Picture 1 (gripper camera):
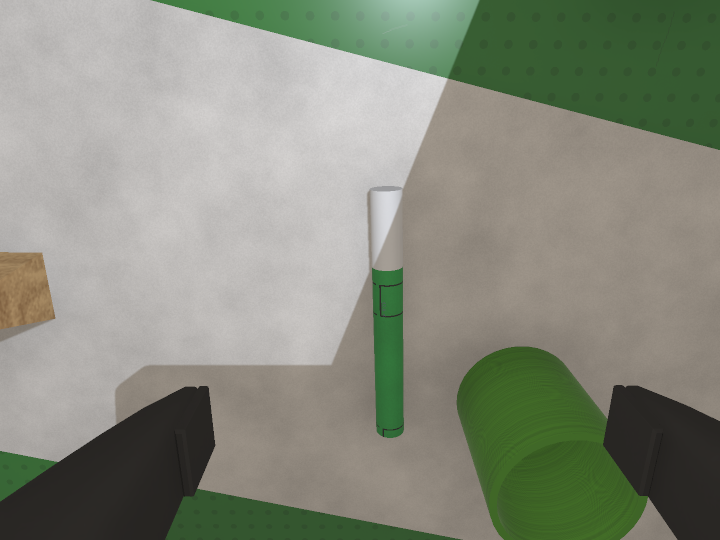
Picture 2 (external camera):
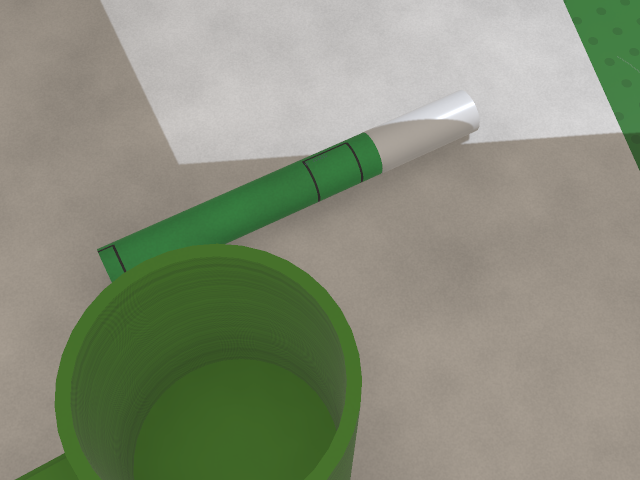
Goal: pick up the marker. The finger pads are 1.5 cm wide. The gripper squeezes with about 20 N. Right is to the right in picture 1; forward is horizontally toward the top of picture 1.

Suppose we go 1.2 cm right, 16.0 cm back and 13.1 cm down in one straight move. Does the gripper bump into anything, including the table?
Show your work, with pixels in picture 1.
Path of the gripper's tip: (409, 415) to (400, 519)
Height above the table: 16.4 cm to 3.3 cm
After 13.6 cm, a finger hits the mug at (496, 493).
Answer: Yes
